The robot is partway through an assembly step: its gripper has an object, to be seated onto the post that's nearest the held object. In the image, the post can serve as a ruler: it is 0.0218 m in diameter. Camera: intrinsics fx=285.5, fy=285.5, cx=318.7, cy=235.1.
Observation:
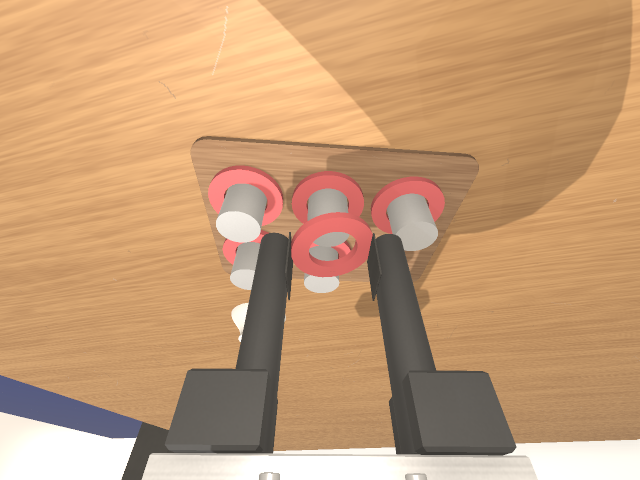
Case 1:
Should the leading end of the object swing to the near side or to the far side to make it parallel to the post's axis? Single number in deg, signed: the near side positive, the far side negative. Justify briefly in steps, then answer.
If it were straight, the object would be seen about 48° from end-on
It's seen about 46° from end-on
Its rear end leans 48 - 46 = 2° to the near side, so its leading end points to the far side
Final answer: 2
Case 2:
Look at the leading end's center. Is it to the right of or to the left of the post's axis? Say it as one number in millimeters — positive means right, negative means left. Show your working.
Leading end at x=331, y=244, post at x=328, y=232
Gap along the axis ≈ 7.6 mm
Pushed straight on, it lands at x=331, y=233
Its miss has a component of 2.9 px right
Scale that way ≈ 1.98 px/mm
Offset = 2.9 / 1.98 = 1.5 mm
Final answer: 1.5
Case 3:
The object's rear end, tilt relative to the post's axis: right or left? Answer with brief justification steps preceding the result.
Leading end at x=331, y=244
10 mm back along its center line: x=335, y=259
If it were straight, that would be at x=332, y=260
The difference has a component of 3.4 px right
At about 2.17 px/mm, that's 3.4 / 2.17 = 1.6 mm
Its rear end leans asin(1.6 / 10) = 9° that way, so its leading end points left
Final answer: Right
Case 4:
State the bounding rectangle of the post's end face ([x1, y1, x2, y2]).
[307, 216, 350, 246]
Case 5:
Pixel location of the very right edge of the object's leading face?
x=371, y=238
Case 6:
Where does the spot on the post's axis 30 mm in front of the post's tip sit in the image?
x=329, y=282
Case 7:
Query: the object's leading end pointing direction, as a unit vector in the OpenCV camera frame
[-0.15, -0.67, 0.72]
